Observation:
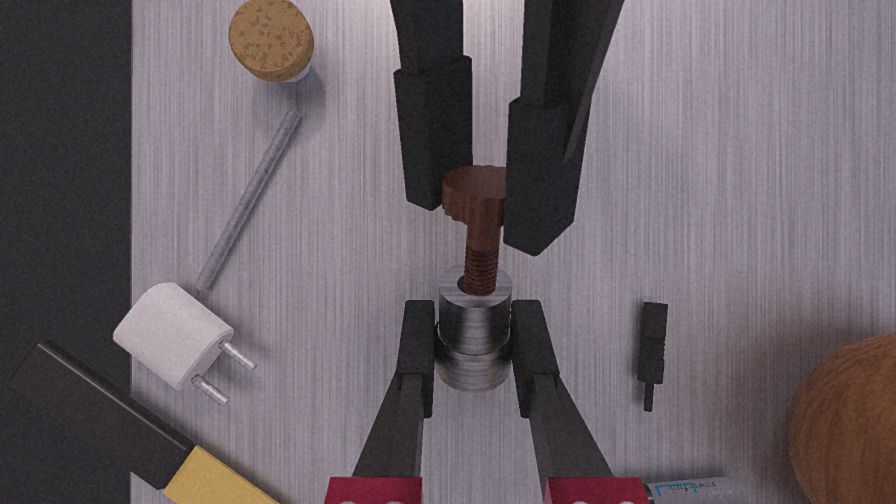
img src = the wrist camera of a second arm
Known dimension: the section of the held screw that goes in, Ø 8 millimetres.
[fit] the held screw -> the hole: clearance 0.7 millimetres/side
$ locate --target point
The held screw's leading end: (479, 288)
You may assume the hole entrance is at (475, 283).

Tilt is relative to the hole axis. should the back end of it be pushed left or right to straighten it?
left

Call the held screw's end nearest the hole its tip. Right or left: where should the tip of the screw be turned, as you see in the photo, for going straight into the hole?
right

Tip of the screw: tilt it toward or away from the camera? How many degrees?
Away, 5°

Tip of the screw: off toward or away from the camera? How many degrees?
Toward, 5°

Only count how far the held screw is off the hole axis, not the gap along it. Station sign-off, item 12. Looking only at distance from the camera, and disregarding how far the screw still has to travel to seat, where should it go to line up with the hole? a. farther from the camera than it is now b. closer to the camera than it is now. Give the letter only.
a

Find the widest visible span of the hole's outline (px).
36 px

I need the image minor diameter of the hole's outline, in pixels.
22 px

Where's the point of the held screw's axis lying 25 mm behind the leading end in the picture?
(486, 192)

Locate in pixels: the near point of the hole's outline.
(474, 295)

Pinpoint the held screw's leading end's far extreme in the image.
(479, 279)

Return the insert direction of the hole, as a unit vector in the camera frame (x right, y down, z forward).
[0.01, 0.82, 0.58]

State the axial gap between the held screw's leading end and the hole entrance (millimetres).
3.7 mm

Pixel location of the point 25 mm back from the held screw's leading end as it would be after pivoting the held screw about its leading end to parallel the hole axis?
(482, 196)

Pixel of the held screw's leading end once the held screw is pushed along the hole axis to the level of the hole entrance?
(479, 299)
